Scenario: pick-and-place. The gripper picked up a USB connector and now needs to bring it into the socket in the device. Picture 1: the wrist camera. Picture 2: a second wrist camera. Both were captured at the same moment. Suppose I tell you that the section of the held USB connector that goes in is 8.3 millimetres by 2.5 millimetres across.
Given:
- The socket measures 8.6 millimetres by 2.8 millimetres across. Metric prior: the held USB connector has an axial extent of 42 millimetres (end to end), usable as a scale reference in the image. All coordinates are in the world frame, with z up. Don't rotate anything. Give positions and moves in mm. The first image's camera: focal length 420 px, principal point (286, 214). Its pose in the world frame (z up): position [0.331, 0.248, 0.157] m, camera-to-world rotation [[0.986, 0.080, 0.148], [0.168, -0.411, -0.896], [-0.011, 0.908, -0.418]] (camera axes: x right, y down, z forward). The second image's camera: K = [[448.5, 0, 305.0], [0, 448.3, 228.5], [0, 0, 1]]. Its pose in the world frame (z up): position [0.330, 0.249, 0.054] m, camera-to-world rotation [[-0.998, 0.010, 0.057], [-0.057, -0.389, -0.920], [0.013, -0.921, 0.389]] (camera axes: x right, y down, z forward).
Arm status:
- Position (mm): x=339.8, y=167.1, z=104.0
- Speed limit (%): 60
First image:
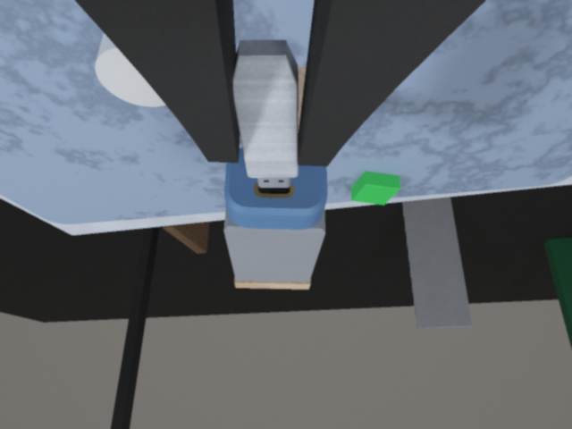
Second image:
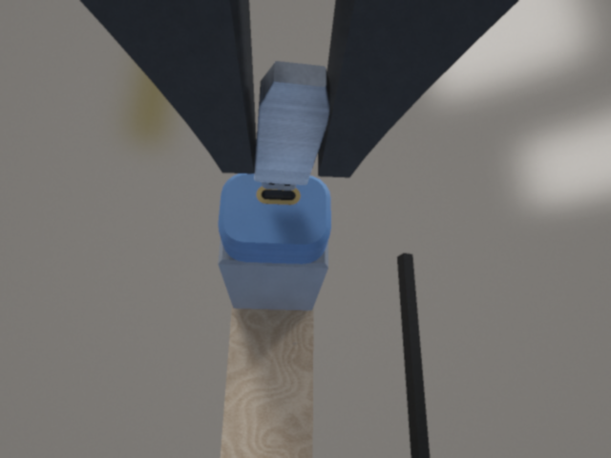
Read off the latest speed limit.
60%
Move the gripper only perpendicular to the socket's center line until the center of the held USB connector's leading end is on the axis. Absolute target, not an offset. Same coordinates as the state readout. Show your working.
Now at x=339.8, y=167.1, z=104.0
Move by x=0.0, y=0.0, z=-0.6
x: 339.8 + 0.0 = 339.8
y: 167.1 + 0.0 = 167.1
z: 104.0 - 0.6 = 103.4
=> x=339.8, y=167.1, z=103.4
